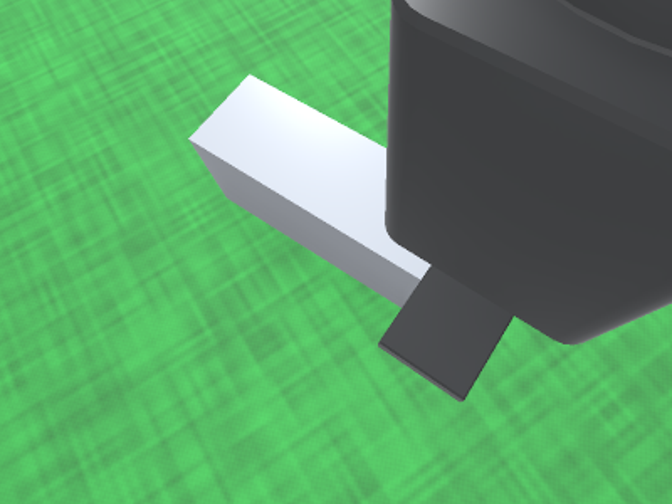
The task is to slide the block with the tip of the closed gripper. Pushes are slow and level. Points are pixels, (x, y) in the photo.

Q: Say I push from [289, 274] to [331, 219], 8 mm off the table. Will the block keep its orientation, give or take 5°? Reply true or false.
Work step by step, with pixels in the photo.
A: In the photo, it goes mostly up.
The center of mass is at [333, 197]. Projected to the push's height, it's at [336, 214].
The push's line passes through the center of mass.
Pushing up, through the center of mass, slides it with almost no turn.
Answer: true
